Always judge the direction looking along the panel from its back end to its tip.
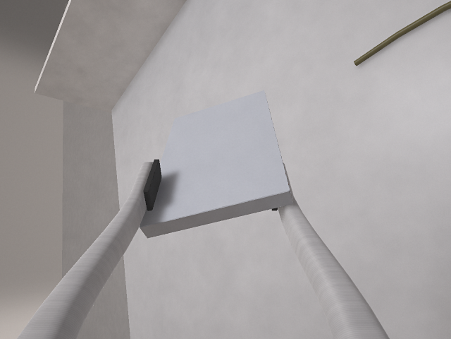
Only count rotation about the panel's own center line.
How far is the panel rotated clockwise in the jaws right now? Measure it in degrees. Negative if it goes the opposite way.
-19
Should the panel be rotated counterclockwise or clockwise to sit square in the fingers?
clockwise
